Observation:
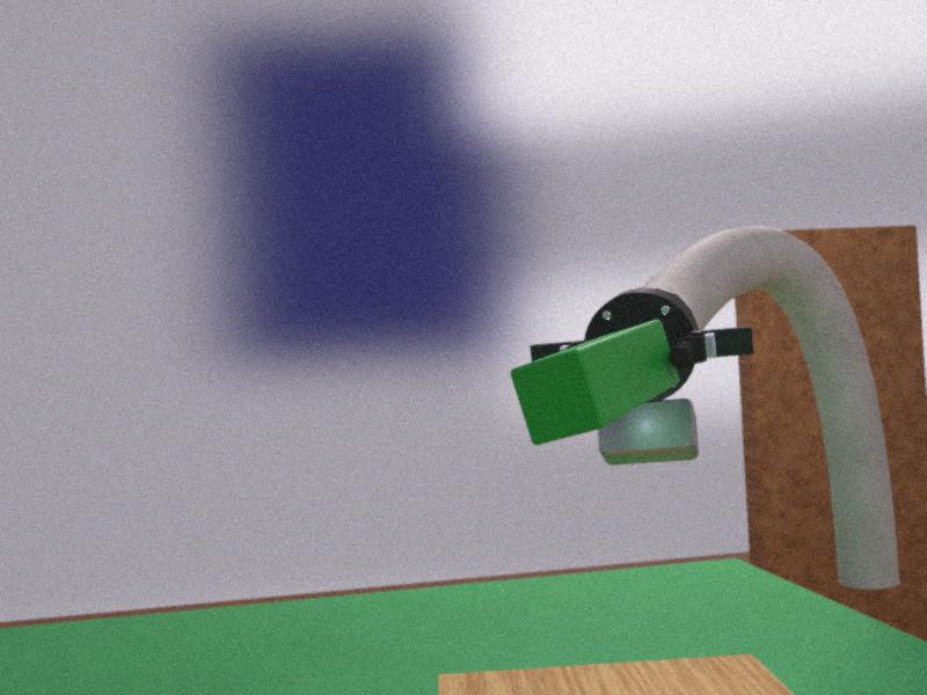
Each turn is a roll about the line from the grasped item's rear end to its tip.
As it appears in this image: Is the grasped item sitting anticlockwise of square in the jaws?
yes
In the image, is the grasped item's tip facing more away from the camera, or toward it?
toward
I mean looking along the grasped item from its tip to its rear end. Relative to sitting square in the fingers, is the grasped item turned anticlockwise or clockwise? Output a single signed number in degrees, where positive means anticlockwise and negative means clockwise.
13
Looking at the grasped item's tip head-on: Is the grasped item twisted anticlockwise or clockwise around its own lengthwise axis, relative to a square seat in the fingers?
anticlockwise
